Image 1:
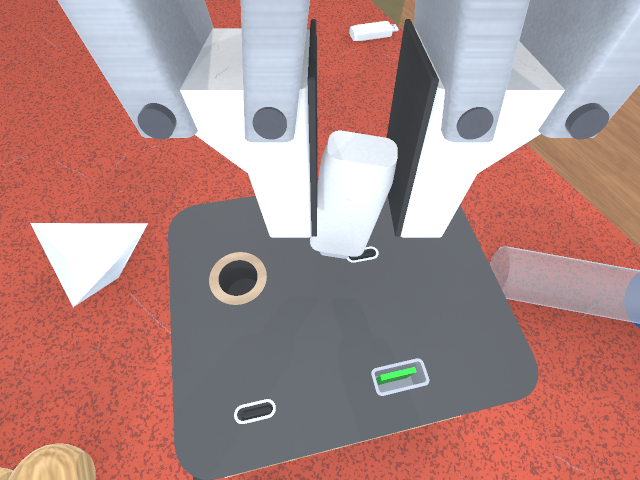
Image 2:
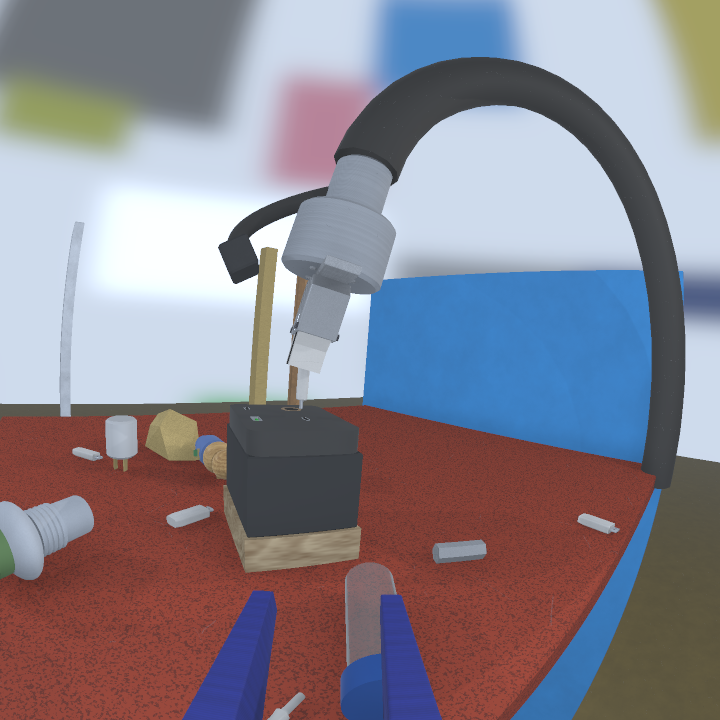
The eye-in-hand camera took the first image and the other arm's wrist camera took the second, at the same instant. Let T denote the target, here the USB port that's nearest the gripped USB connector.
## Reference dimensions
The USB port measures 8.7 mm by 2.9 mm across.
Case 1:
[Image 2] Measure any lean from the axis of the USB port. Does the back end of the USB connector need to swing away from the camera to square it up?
Yes

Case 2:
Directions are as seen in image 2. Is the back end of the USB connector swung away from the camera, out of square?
No

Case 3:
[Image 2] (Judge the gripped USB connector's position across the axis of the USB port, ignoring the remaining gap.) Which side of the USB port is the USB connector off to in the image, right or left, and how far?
Left, 3.9 mm

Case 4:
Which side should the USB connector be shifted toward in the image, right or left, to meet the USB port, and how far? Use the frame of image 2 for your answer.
Right, 3.9 mm

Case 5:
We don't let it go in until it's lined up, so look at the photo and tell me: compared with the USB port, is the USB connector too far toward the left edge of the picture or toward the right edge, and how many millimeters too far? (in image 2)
Toward the left edge, 3.9 mm

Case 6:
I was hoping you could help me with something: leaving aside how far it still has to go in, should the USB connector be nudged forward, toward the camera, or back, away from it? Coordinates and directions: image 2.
forward

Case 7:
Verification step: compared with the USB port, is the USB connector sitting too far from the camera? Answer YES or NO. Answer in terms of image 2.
YES

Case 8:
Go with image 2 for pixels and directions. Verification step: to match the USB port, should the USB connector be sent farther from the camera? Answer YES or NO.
NO
